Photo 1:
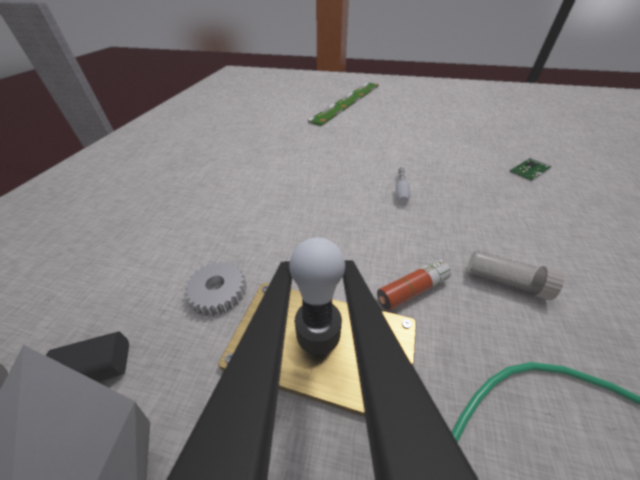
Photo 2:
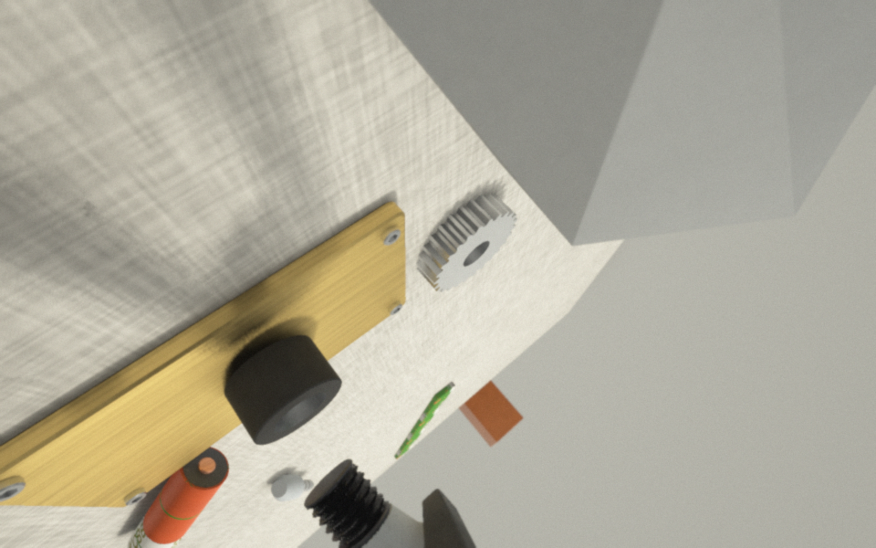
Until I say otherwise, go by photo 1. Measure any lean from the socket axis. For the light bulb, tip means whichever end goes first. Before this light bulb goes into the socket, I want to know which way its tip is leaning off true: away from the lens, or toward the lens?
Toward the lens
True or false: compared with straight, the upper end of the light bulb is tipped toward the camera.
False
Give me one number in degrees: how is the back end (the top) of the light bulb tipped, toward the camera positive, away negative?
-19.0°
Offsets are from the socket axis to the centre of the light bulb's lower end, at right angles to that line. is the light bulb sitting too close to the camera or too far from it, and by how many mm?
too close to the camera, 11 mm
